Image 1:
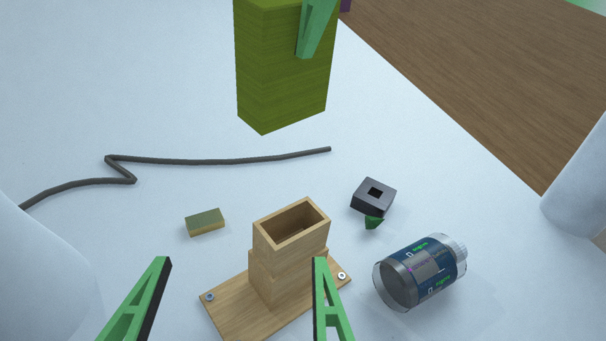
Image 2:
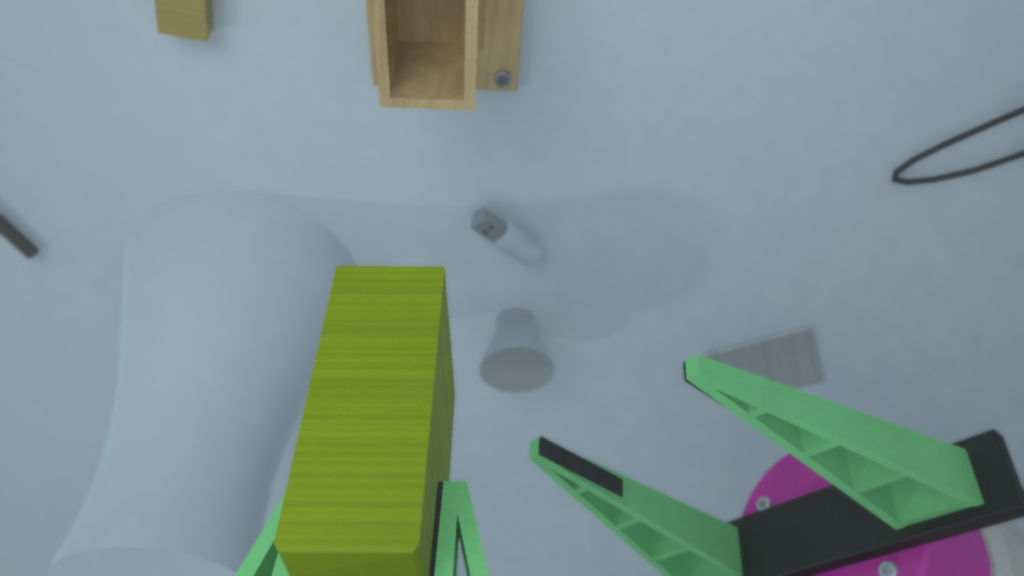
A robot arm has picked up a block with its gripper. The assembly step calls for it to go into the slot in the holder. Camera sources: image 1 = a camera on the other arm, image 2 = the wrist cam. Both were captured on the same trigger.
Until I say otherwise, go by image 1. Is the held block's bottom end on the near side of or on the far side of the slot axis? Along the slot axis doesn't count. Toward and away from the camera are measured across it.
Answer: near side
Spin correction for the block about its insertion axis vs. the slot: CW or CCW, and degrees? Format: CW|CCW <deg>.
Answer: CW 3.2
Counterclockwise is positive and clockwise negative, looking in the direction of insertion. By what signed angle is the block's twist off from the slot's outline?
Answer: +3.2°
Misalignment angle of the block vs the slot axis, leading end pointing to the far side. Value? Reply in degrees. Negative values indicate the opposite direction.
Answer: -1.2
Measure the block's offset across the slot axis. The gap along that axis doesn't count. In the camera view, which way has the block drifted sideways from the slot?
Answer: To the left
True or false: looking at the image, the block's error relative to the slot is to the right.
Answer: False
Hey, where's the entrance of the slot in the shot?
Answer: (292, 221)
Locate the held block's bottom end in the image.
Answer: (282, 114)
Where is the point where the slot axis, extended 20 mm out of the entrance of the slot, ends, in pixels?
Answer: (295, 198)
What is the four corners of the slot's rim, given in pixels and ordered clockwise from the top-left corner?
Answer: (259, 223), (306, 200), (324, 219), (276, 245)
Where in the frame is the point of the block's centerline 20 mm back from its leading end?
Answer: (284, 71)
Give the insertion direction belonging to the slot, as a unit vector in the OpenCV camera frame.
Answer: [-0.10, 0.74, 0.67]
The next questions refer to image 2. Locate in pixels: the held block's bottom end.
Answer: (401, 332)
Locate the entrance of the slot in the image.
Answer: (425, 33)
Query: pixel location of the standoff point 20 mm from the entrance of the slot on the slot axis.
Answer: (420, 80)
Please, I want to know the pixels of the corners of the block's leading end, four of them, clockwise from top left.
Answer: (342, 265), (440, 266), (451, 388), (368, 388)
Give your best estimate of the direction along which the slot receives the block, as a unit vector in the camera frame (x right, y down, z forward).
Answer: [-0.02, -0.73, 0.68]
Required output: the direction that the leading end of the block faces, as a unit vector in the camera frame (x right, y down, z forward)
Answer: [0.00, -0.73, 0.69]
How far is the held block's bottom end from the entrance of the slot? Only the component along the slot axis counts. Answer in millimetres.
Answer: 79.9 mm
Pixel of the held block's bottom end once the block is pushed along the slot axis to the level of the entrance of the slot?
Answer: (426, 83)
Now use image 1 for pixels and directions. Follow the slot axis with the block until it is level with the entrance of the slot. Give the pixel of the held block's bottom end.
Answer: (274, 230)
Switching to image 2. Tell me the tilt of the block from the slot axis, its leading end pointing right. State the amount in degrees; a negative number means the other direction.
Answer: 1.5
